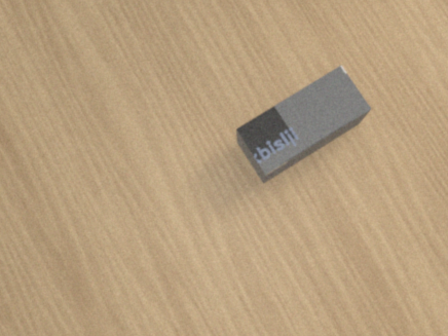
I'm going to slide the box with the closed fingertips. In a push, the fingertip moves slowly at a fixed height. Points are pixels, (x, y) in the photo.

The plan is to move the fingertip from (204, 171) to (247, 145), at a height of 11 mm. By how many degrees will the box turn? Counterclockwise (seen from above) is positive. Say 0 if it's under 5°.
0
